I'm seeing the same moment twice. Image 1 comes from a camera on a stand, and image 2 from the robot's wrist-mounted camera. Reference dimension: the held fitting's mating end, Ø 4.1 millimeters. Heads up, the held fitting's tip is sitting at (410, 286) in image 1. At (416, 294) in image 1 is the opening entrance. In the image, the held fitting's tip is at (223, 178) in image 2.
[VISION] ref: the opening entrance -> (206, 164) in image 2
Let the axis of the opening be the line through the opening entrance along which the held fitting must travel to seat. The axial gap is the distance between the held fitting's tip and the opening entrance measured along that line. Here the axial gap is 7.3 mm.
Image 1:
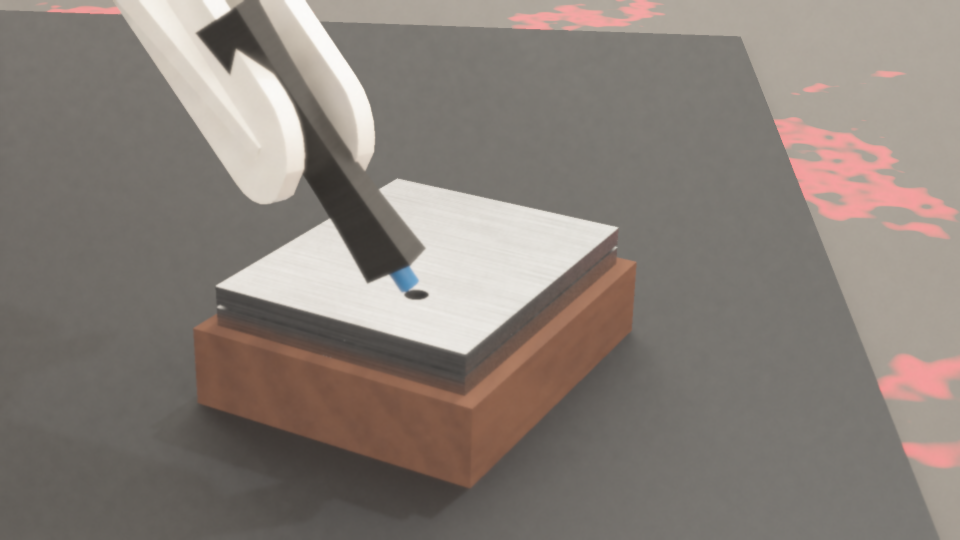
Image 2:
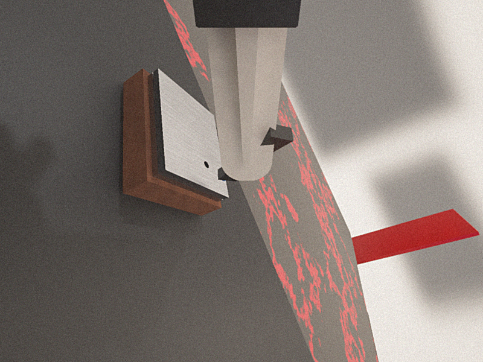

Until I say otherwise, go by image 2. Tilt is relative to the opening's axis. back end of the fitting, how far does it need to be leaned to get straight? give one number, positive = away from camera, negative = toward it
+33°
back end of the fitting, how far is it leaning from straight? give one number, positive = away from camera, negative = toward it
-33°
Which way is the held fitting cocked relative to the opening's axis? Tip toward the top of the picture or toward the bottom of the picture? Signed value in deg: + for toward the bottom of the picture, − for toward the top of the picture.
9
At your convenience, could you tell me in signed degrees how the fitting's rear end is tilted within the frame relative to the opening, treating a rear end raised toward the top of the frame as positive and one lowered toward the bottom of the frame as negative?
+9°
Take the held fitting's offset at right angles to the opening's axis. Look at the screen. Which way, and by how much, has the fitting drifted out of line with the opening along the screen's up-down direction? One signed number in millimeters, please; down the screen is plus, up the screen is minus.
+11.7 mm
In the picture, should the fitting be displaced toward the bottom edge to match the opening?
No
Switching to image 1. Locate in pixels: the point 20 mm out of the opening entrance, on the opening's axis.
(417, 198)
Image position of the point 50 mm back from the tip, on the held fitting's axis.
(255, 58)
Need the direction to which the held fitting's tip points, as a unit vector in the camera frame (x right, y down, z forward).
[0.53, 0.81, 0.25]
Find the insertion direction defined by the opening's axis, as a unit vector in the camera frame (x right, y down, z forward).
[-0.02, 0.91, 0.42]
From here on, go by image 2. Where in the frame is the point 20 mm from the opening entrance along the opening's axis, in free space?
(233, 151)
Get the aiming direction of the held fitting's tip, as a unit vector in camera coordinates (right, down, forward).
[-0.48, 0.32, 0.82]
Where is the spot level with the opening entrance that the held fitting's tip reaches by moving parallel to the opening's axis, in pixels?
(213, 182)
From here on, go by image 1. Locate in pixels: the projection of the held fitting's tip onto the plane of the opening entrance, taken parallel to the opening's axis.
(410, 321)
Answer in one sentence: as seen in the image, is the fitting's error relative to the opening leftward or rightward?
Its error is leftward.
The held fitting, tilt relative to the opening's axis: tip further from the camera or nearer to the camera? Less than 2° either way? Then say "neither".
Nearer
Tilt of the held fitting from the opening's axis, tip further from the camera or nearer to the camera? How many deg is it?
Nearer, 9°
